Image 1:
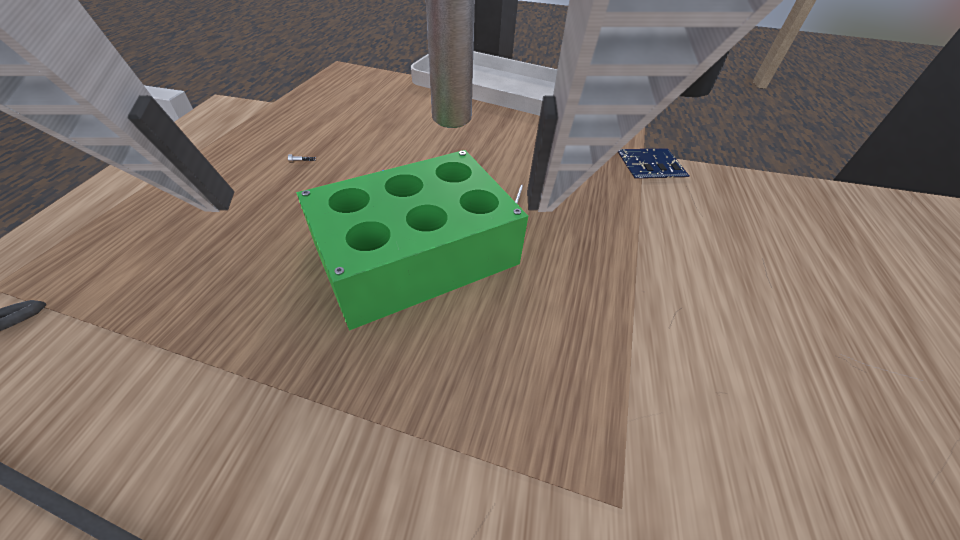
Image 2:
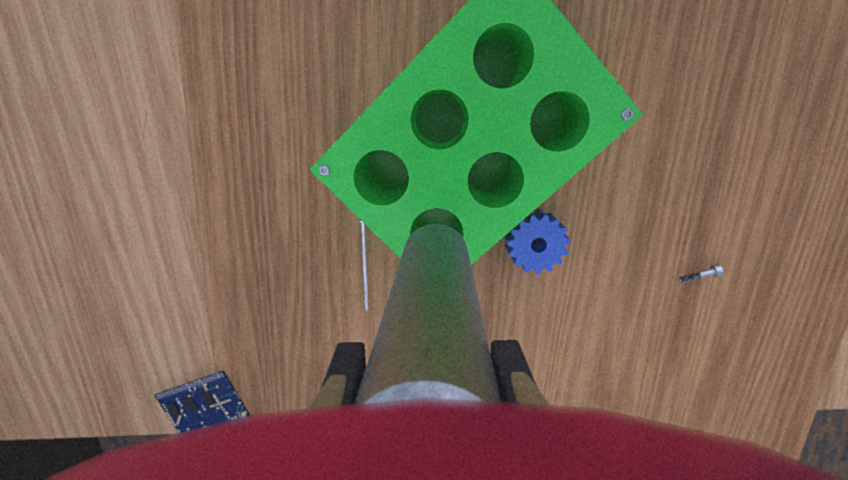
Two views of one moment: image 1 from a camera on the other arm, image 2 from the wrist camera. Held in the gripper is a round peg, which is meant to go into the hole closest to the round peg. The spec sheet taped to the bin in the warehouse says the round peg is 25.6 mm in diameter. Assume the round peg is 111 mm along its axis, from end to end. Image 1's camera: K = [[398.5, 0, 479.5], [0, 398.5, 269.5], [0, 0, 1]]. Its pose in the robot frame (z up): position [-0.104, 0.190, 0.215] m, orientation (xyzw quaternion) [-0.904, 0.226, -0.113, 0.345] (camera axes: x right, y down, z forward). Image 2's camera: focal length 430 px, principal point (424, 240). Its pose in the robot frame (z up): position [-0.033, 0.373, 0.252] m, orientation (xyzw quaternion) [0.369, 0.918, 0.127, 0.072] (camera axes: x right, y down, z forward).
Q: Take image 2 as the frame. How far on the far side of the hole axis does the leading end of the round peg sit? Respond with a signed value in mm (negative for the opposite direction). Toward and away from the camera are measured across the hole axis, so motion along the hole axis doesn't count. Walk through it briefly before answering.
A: Image 2: tip at (435, 254), hole at (436, 234)
Image 1: tip at (451, 119), hole at (453, 171)
Let g be the gap along the axis, d the offset away from image 2's camera, and s the offset to the right in image 2
s ≈ -0.2 mm
In image 2 it looks 7.8 mm out along the axis: 0.27 g + 0.96 d = 7.8
In image 1 it looks 33.1 mm out along the axis: 0.83 g + 0.53 d + 0.18 s = 33.1
Solving: g = 42.3 mm, d = -3.8 mm
Answer: -3.8
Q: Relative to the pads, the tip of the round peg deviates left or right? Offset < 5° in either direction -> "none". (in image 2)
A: none
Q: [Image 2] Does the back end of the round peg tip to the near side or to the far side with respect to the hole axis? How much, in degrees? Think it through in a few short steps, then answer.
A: Tip at (435, 254)
50 mm back along its center line: (433, 303)
If it were straight, that would be at (433, 309)
The difference has a component of 6.0 px to the near side
At about 3.18 px/mm, that's 6.0 / 3.18 = 1.9 mm
Its back end leans asin(1.9 / 50) = 2° that way, so its tip points to the far side
Answer: near side, 2°
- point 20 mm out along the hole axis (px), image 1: (453, 147)
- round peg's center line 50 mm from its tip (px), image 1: (450, 34)
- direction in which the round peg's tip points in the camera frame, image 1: [-0.04, 0.65, 0.76]
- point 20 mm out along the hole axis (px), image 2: (436, 246)
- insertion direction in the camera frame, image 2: [0.04, -0.29, 0.96]
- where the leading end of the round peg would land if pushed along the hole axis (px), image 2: (436, 226)
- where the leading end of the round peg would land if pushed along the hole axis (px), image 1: (452, 174)
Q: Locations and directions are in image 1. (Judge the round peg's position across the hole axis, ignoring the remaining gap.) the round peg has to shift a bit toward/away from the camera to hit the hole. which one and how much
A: away, 3.8 mm
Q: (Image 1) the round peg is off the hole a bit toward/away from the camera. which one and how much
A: toward, 3.8 mm
